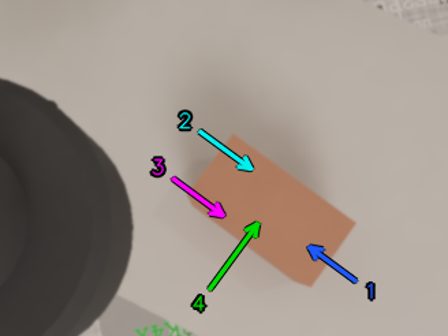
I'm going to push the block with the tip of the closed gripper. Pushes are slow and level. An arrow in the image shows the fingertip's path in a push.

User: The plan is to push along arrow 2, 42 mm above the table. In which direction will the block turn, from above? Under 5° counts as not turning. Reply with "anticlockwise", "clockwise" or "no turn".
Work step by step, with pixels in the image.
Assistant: The push goes from [200, 131] to [250, 168].
In the image, it goes mostly right.
The center of mass is at [266, 213].
The push's line passes above the center of mass.
Pushing right, above the center of mass, turns it clockwise.
Answer: clockwise
